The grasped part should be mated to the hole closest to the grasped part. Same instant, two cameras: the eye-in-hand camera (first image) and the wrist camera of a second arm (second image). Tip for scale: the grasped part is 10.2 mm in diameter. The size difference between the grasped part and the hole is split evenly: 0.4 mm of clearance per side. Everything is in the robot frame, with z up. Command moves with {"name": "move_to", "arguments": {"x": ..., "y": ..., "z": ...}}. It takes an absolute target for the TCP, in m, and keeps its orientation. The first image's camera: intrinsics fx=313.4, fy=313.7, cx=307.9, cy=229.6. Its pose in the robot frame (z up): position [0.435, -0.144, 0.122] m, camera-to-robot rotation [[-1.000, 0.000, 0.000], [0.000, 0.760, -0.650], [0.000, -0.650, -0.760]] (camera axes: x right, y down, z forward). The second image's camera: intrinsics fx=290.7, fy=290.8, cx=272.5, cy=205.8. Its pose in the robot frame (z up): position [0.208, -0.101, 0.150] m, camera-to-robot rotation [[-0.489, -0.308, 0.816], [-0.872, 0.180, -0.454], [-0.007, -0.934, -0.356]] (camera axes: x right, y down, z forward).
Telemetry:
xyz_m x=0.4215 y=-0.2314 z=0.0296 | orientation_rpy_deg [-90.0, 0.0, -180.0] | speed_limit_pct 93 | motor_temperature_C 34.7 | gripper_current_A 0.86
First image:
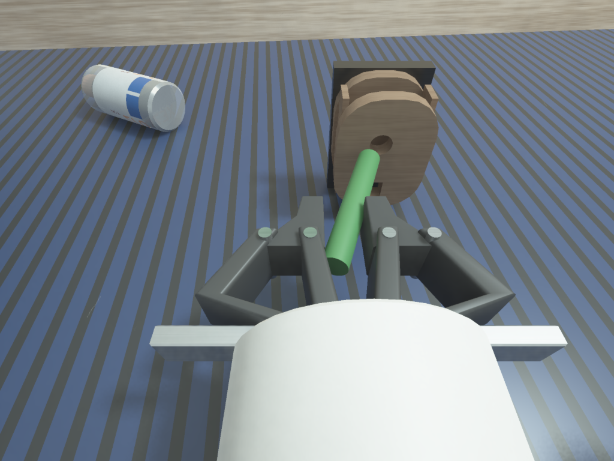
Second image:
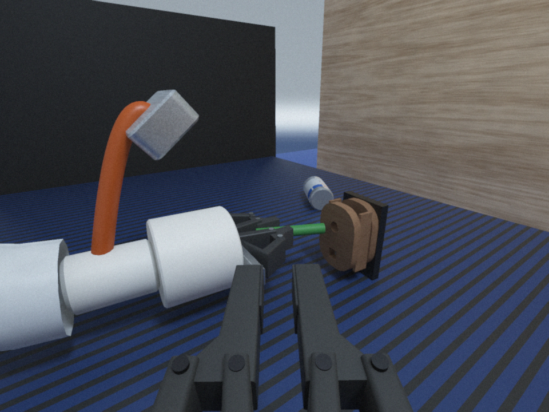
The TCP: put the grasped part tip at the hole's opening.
{"name": "move_to", "arguments": {"x": 0.4149, "y": -0.2393, "z": 0.0317}}
